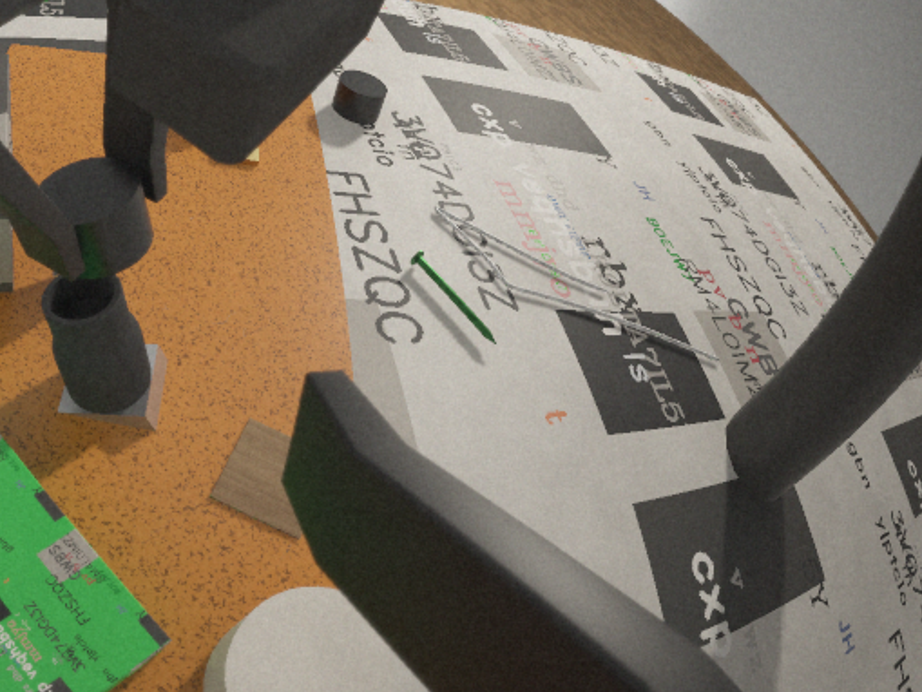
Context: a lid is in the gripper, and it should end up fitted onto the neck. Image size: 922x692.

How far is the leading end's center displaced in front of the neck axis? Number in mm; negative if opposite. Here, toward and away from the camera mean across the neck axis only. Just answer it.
-1.2

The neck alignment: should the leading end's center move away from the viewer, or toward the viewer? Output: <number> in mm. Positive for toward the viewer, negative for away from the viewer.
1.2

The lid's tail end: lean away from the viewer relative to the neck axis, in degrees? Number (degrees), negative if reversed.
2

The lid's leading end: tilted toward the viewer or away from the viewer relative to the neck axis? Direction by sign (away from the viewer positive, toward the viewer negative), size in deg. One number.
-2

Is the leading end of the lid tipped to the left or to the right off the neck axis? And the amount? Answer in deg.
right, 2°

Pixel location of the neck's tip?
(80, 294)

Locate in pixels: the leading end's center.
(102, 242)

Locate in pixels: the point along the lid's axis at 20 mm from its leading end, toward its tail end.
(86, 195)

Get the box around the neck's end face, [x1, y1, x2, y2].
[42, 265, 120, 324]

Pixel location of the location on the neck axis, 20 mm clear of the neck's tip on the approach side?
(67, 252)

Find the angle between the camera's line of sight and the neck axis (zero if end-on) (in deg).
46°

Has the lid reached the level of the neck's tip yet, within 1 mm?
no

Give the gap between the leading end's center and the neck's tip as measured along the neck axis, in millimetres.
18.6 mm

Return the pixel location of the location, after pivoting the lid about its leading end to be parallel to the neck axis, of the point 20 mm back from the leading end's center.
(89, 195)

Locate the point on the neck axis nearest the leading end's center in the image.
(68, 255)
